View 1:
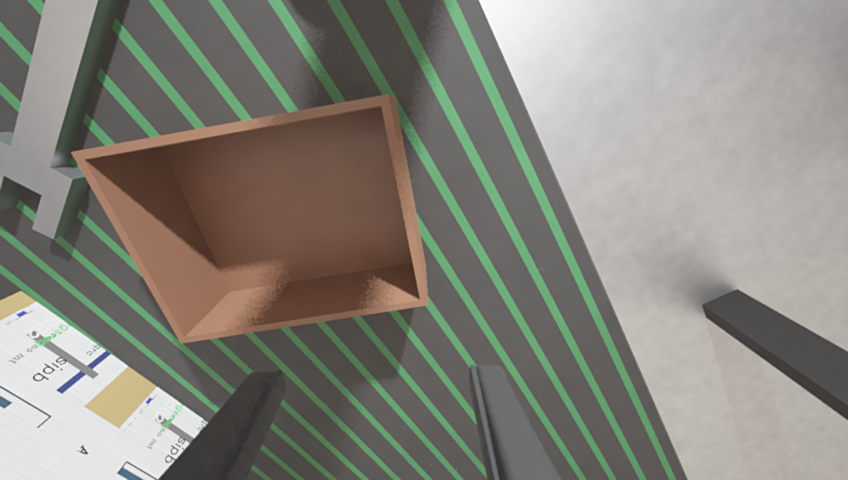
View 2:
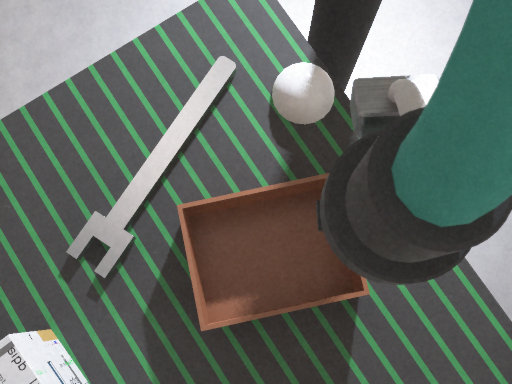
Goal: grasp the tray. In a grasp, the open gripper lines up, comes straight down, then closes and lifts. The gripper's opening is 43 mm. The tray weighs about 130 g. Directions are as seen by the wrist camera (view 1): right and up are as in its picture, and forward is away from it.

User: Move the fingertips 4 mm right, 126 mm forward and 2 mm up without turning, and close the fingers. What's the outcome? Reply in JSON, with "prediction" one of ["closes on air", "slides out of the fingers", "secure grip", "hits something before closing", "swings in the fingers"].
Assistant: {"prediction": "hits something before closing"}

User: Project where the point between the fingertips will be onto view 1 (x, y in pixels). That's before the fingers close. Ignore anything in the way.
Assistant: (413, 288)

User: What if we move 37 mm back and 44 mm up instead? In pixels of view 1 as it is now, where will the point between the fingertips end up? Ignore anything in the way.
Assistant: (333, 141)

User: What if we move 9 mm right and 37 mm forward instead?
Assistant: (419, 331)

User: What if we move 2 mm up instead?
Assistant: (377, 368)
